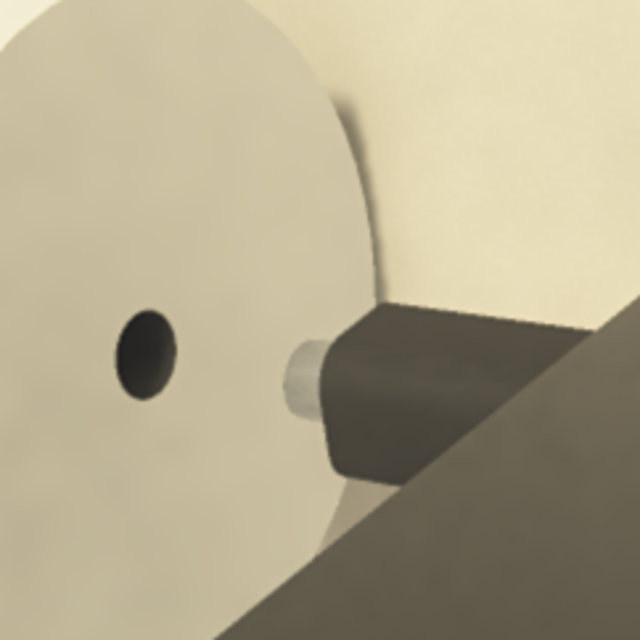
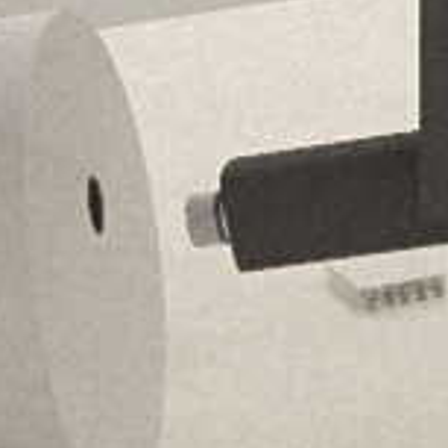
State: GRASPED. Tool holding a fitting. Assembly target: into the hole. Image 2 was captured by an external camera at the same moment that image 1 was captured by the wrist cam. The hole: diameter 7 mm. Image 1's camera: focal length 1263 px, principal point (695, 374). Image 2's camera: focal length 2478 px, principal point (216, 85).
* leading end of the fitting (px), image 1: (306, 378)
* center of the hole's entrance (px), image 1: (146, 355)
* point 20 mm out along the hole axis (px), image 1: (380, 379)
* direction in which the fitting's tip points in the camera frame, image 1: [-0.96, -0.14, 0.26]
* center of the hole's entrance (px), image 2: (96, 205)
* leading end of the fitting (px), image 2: (192, 221)
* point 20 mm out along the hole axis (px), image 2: (261, 183)
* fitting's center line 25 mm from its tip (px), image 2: (403, 190)
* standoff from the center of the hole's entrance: 11.7 mm
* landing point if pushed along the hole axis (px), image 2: (95, 233)
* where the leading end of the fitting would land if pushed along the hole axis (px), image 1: (176, 364)
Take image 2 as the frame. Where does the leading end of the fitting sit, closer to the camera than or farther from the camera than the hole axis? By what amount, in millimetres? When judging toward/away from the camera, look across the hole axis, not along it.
closer, 1.6 mm
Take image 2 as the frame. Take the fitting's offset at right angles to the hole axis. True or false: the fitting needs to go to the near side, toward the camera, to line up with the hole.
False
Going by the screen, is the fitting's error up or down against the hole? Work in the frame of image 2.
The error is down on the screen.
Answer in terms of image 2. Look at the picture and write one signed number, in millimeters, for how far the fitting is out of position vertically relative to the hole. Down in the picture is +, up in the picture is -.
+3.3 mm
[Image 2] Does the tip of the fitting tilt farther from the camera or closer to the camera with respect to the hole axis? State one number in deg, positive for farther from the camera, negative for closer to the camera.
2
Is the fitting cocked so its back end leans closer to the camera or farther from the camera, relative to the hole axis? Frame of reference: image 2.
closer
